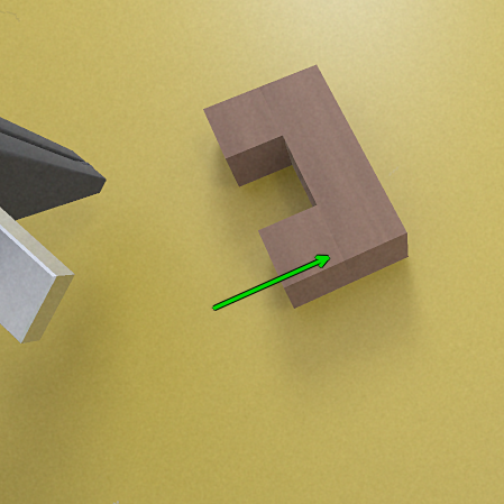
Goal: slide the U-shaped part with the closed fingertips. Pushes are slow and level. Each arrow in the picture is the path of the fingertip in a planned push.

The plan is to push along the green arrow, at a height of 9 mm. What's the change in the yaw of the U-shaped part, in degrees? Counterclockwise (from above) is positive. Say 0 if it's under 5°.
19
